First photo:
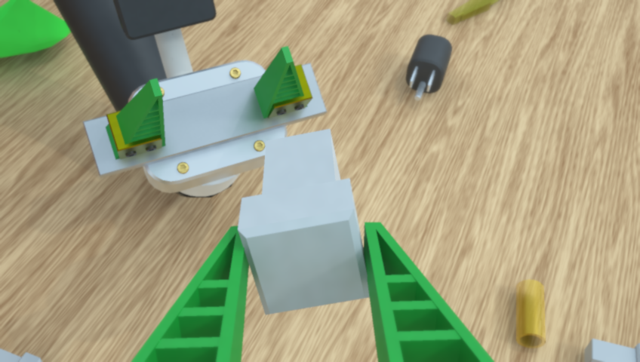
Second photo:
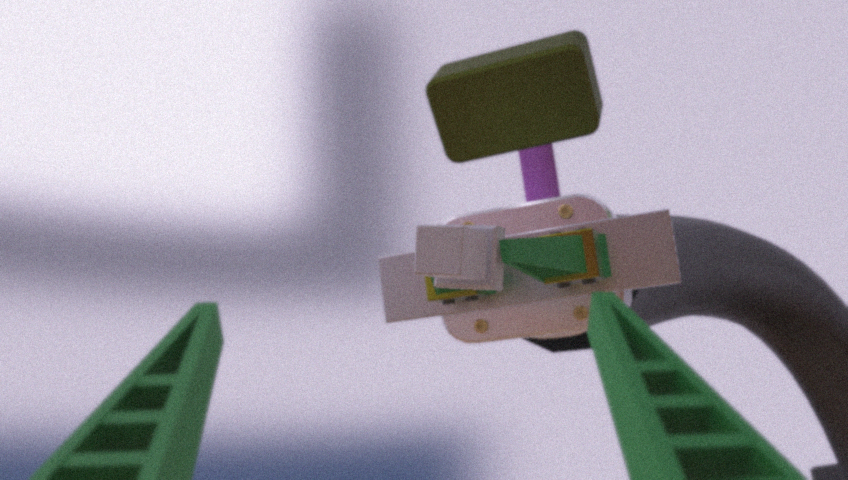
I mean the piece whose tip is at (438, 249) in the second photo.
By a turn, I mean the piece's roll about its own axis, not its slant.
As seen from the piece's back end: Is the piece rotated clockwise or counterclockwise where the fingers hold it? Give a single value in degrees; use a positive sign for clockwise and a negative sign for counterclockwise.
-10
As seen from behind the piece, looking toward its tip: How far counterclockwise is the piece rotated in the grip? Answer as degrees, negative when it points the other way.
+10
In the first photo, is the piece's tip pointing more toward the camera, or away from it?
Away
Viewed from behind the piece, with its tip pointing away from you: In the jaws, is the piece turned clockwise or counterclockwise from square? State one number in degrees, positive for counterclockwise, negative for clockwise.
+10
